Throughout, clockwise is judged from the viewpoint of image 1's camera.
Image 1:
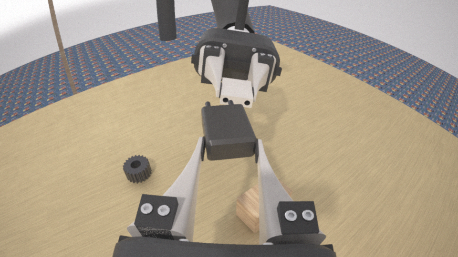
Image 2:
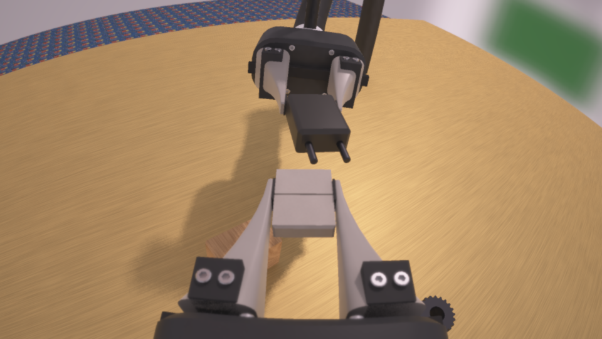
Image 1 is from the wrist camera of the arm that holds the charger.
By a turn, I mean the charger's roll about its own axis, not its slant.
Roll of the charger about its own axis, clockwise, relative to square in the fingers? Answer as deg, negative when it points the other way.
0

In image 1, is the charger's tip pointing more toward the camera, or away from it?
away

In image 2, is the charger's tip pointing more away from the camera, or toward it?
toward
